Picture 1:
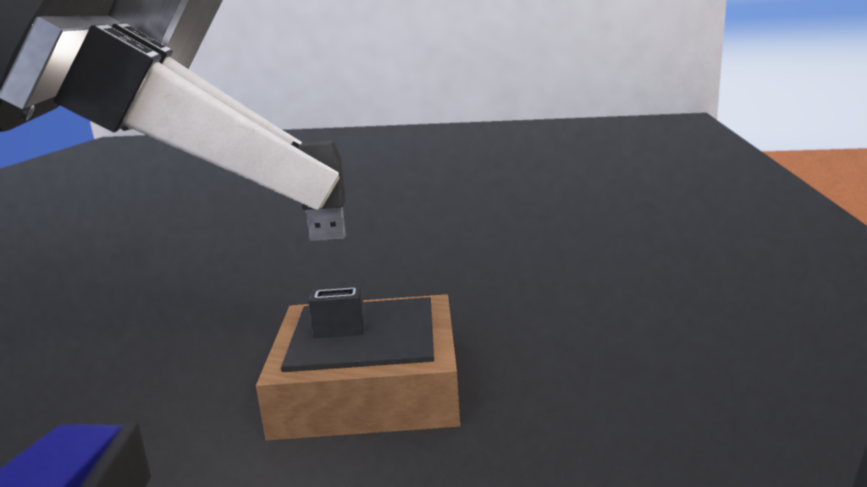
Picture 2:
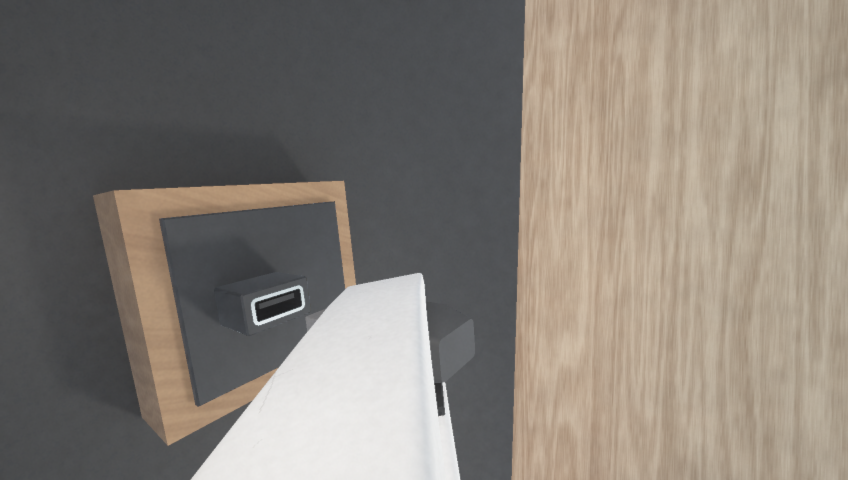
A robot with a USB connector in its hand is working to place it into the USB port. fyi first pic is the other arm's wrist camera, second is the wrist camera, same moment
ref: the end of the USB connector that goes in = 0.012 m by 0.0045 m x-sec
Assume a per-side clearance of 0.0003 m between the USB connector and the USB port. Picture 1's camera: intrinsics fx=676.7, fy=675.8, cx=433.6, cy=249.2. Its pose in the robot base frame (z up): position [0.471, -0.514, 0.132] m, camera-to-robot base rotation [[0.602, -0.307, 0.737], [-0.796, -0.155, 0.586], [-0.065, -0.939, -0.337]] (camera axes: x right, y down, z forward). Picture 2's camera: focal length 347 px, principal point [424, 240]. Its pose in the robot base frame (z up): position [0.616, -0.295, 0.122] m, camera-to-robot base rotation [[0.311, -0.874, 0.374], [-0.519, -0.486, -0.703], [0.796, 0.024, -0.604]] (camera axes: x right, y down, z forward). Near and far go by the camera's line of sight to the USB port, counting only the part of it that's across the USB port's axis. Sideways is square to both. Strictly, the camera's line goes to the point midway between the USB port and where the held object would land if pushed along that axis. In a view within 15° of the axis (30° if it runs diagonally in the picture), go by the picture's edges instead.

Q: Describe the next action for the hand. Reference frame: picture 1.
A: It's lined up and straight, so slide it straight in.
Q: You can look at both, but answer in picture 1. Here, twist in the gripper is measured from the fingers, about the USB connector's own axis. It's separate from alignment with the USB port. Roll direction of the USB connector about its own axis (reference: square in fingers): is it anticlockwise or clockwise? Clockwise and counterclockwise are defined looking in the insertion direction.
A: clockwise
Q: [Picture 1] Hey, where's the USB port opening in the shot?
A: [335, 292]
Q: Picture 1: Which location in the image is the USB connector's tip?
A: [328, 238]
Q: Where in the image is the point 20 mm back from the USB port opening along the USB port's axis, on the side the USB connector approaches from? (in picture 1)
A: [328, 240]
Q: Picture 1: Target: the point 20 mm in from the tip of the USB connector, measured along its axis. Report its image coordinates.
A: [321, 182]
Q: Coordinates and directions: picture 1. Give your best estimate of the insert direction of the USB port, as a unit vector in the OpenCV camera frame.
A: [0.07, 0.94, 0.34]
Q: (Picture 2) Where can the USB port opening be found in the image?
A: [279, 304]
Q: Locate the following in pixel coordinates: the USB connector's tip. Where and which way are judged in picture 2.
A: [329, 317]
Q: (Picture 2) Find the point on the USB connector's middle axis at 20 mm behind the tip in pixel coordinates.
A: [397, 333]
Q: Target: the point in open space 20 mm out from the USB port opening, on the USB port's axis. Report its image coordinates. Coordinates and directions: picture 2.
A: [328, 316]
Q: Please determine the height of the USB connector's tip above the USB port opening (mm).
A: 20.6
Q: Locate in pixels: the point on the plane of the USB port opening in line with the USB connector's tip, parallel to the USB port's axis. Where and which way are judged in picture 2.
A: [278, 304]
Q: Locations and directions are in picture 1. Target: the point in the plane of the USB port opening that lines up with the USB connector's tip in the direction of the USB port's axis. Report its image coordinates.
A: [334, 292]
